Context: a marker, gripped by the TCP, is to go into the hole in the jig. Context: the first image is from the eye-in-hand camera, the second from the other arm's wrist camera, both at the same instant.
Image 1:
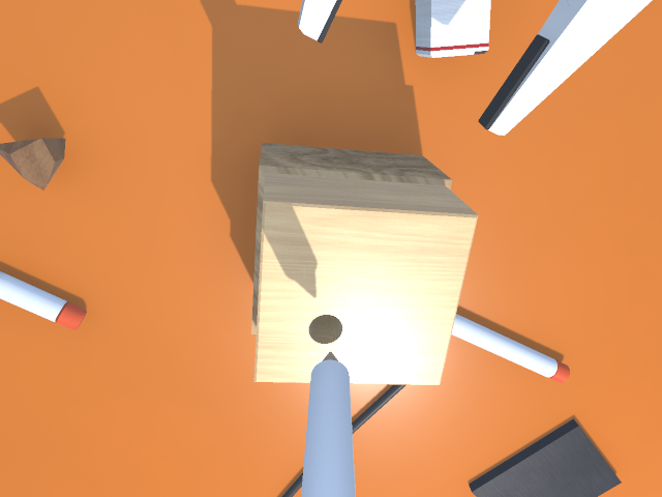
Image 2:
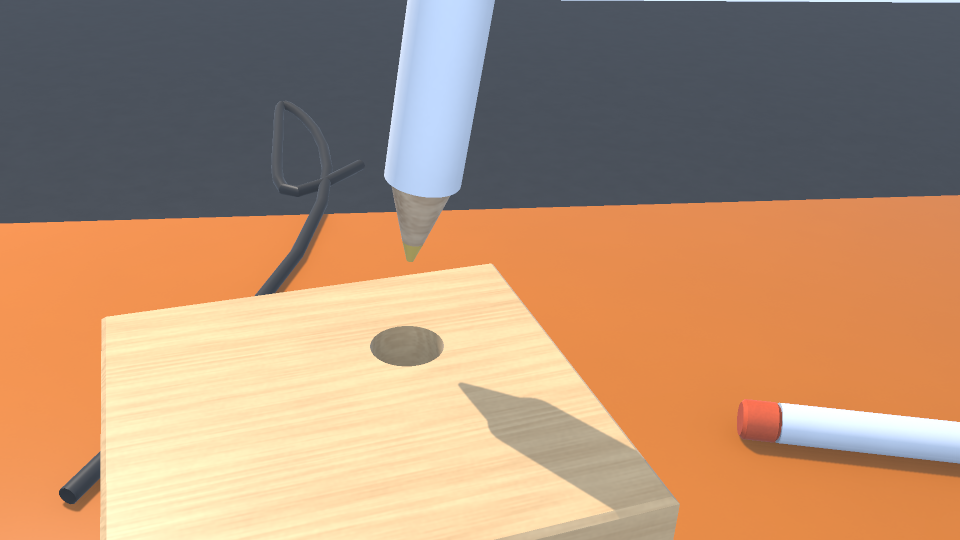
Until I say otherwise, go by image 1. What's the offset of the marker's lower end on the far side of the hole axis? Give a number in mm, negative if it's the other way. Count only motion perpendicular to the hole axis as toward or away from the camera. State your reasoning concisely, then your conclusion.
Image 1: leading end at (330, 353), hole at (325, 329)
Image 2: leading end at (410, 260), hole at (407, 345)
Let g be the gap along the axis, d the offset away from image 1's camera, and s the offset to the right in image 1
s ≈ 0.3 mm
In image 1 it looks 7.8 mm out along the axis: 0.54 g + 0.84 d = 7.8
In image 2 it looks 13.2 mm out along the axis: 0.84 g + 0.48 d - 0.27 s = 13.2
Solving: g = 16.6 mm, d = -1.4 mm
Answer: -1.4

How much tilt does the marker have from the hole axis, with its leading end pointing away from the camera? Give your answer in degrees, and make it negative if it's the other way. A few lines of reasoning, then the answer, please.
If it were straight, the marker would be seen about 35° from end-on
It's seen about 29° from end-on
Its rear end leans 35 - 29 = 6° nearer to the camera, so its leading end points further from the camera
Answer: +6
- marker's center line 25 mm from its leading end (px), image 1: (329, 398)
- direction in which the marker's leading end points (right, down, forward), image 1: [0.01, -0.30, 0.95]
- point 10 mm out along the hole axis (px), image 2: (407, 293)
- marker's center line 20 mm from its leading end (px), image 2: (428, 142)
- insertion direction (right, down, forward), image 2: [-0.04, 0.88, 0.47]
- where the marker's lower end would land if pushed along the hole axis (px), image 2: (410, 350)
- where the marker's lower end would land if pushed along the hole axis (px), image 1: (325, 325)

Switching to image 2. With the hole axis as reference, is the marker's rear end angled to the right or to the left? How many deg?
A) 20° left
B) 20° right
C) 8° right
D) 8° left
C
